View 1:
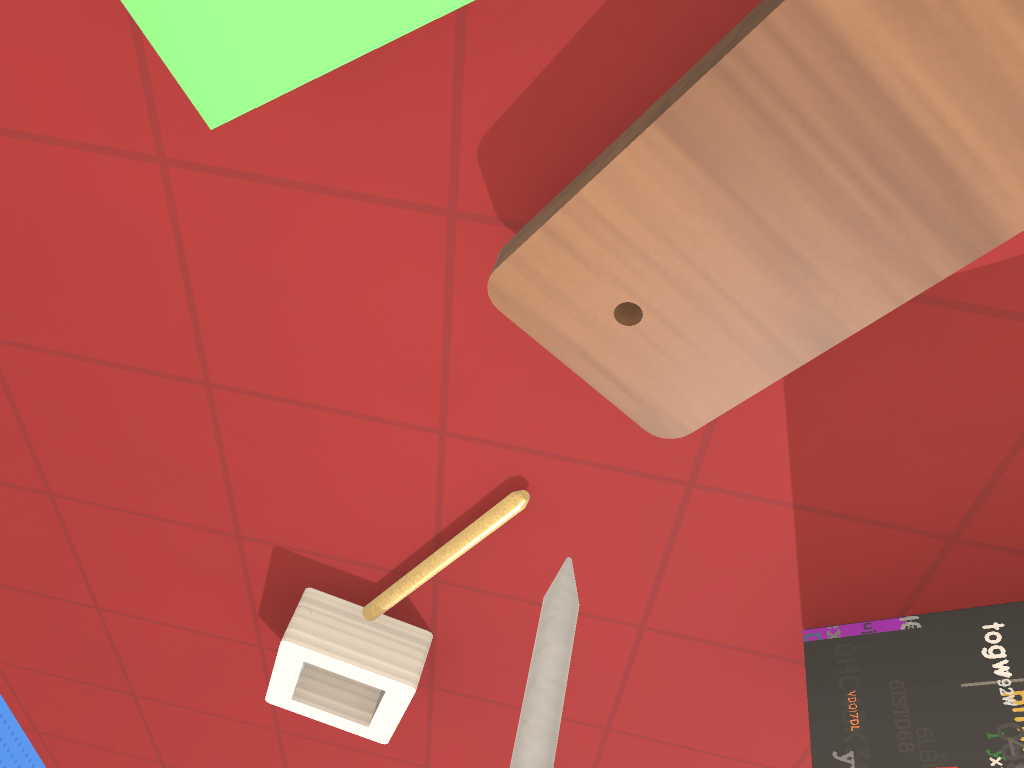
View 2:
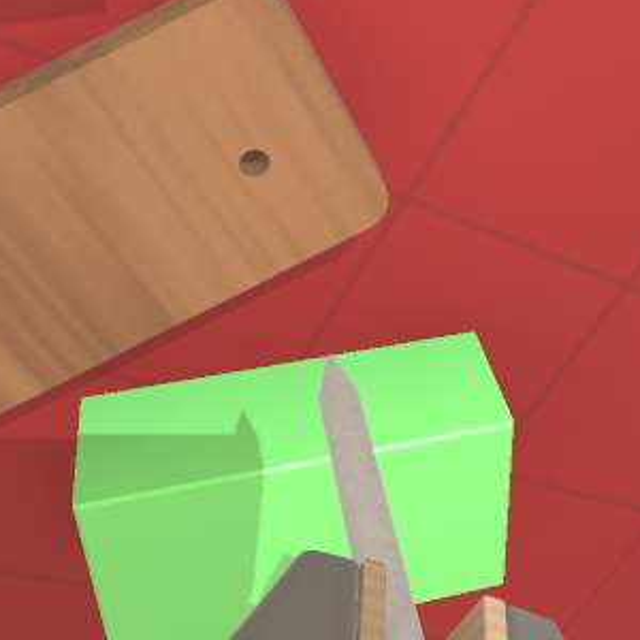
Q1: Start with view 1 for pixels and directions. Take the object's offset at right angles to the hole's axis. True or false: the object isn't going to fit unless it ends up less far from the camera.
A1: True
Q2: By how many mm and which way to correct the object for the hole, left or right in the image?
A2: 1.9 mm right
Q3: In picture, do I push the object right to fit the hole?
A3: Yes
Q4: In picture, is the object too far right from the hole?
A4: No
